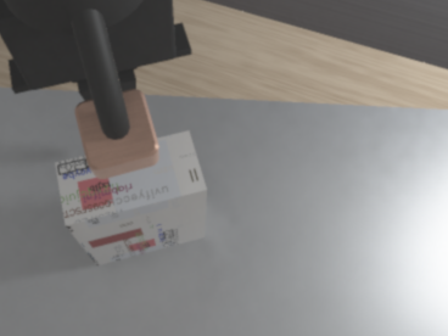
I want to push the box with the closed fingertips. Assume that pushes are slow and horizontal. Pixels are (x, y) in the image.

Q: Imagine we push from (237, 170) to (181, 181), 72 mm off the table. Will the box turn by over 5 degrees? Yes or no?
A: No
